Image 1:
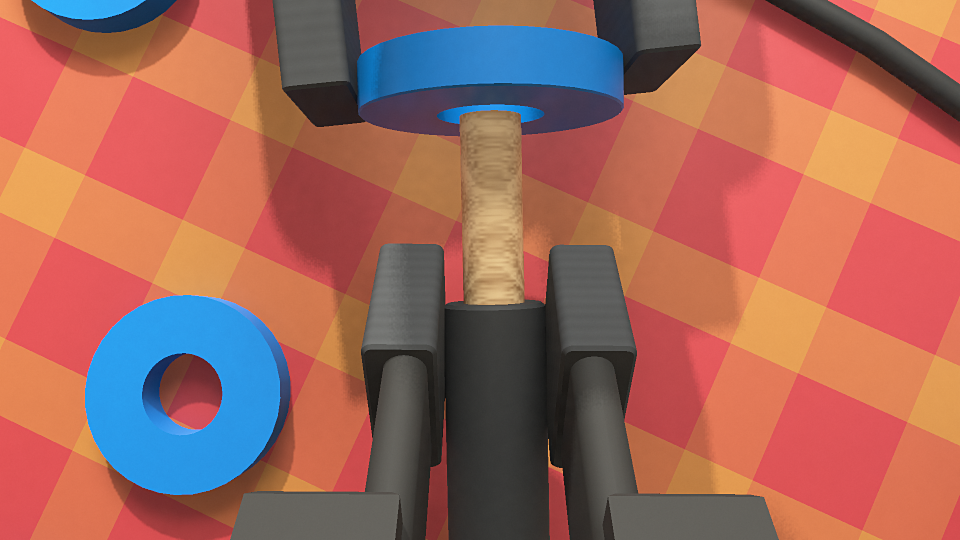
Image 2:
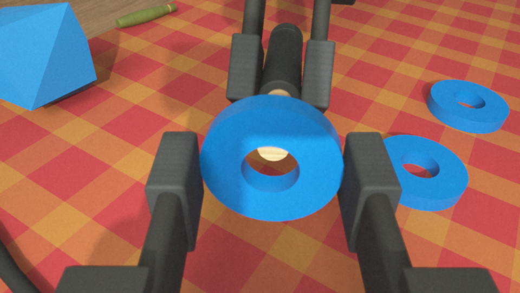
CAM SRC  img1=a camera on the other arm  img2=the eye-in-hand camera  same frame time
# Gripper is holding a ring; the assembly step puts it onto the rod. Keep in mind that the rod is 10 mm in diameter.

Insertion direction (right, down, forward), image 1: [0.02, 1.00, 0.03]
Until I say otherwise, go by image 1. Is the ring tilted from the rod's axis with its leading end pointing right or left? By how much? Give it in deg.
0 degrees
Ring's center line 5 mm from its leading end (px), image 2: (271, 164)
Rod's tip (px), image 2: (273, 148)
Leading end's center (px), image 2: (272, 154)
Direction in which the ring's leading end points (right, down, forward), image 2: [0.10, -0.58, 0.81]
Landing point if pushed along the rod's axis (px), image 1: (490, 118)
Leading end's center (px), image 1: (490, 115)
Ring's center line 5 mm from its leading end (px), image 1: (490, 85)
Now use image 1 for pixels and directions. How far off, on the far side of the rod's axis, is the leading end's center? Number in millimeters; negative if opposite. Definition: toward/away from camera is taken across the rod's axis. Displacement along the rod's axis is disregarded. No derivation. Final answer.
2
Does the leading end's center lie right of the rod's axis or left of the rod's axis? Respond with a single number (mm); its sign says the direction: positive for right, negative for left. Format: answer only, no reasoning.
0
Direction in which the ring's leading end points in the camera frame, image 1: [0.02, 1.00, 0.02]
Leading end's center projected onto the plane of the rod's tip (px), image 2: (272, 153)
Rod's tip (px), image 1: (490, 116)
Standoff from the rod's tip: 0 mm
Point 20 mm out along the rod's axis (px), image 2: (267, 191)
